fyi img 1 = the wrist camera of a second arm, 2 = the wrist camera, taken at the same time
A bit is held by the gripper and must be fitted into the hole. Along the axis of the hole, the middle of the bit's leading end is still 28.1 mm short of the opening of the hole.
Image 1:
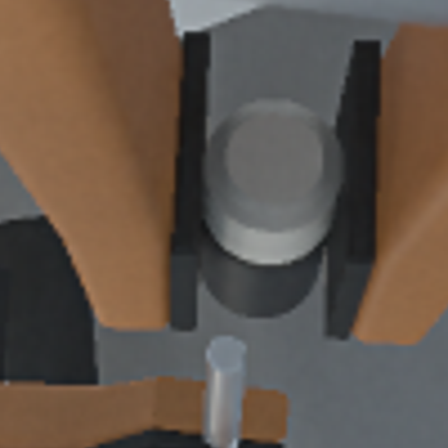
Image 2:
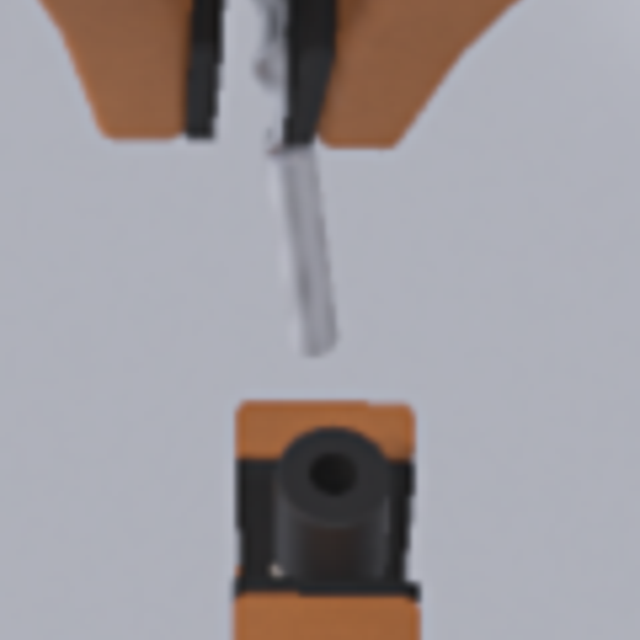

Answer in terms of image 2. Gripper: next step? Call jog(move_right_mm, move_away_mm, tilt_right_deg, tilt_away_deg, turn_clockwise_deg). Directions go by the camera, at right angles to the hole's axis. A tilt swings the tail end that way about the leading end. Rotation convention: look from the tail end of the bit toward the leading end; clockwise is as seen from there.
jog(2.3, 2.4, 5, 0, 0)
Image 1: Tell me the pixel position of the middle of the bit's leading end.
[227, 352]
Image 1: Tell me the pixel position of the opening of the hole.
[259, 261]
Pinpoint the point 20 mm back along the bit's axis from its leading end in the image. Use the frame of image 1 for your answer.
[223, 406]
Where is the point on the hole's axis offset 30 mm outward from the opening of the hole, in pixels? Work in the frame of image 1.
[248, 336]
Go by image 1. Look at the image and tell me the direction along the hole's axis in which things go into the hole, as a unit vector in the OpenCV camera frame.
[-0.03, -0.29, -0.96]
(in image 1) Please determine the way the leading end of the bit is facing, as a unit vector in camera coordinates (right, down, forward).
[-0.04, -0.37, -0.93]
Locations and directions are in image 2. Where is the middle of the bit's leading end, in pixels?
[314, 339]
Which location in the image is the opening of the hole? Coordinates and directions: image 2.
[333, 473]
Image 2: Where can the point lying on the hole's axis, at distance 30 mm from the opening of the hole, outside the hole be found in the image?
[341, 307]
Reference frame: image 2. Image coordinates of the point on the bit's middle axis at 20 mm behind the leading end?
[296, 209]
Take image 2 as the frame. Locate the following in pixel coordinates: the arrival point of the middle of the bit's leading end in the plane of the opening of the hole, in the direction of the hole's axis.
[309, 493]
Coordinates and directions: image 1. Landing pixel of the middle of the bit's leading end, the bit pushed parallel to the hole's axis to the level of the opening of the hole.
[234, 284]
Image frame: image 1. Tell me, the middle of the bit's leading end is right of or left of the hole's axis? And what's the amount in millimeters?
2.1 mm left
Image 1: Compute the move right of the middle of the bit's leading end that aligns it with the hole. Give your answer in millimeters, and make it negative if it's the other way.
+2.1
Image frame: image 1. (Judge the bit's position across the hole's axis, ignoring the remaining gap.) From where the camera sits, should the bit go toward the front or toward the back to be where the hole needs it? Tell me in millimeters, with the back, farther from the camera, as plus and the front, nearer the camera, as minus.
+2.5 mm
